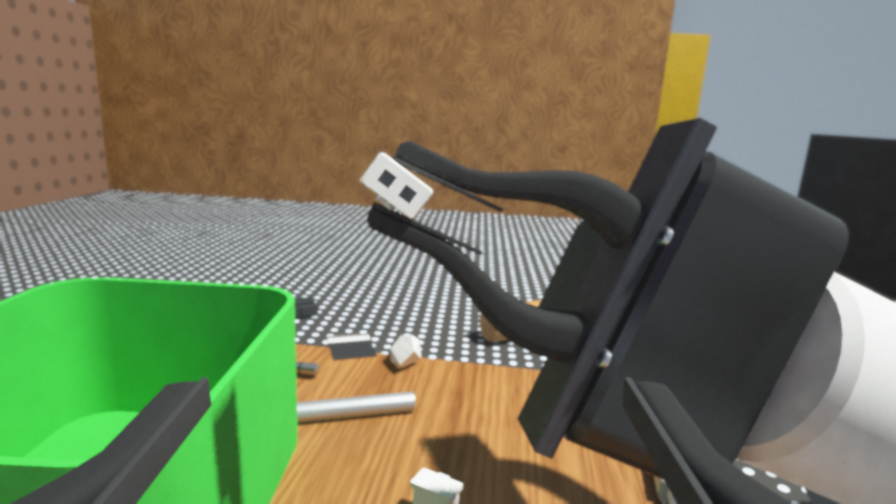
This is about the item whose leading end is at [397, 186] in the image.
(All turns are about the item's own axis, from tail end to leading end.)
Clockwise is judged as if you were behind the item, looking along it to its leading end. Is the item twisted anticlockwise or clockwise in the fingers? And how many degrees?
anticlockwise, 12°
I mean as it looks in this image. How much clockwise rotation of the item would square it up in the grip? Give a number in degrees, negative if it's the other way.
-12
